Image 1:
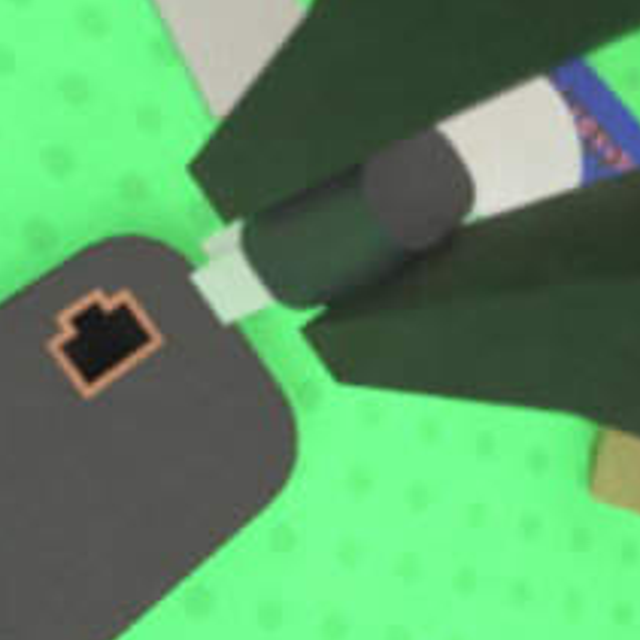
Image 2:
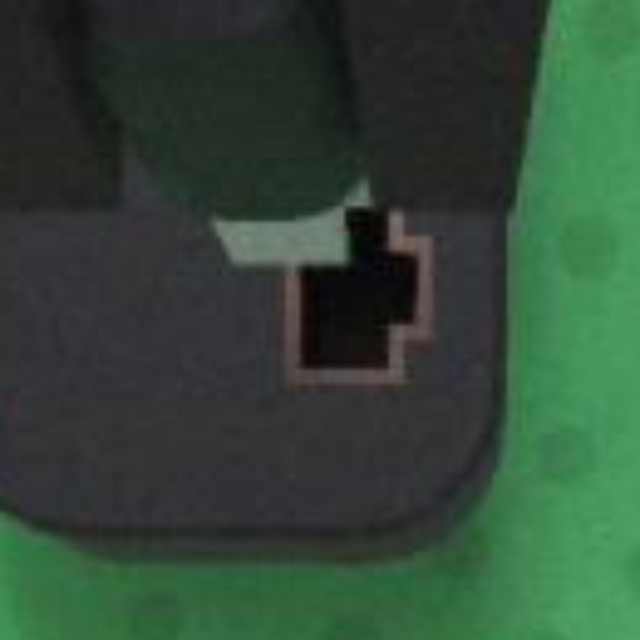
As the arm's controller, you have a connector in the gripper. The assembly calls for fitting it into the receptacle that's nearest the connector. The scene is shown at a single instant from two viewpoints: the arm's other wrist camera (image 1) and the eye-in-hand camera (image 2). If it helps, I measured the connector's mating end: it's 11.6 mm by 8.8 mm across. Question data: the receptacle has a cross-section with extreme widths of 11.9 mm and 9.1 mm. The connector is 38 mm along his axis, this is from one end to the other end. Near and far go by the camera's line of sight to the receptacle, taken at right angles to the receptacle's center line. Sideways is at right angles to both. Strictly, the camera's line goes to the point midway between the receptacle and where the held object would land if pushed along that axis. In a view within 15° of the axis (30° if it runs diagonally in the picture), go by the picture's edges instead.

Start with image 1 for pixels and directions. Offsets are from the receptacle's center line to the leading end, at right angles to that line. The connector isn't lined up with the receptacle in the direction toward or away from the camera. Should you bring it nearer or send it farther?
Nearer

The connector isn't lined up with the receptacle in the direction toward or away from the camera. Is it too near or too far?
Too far
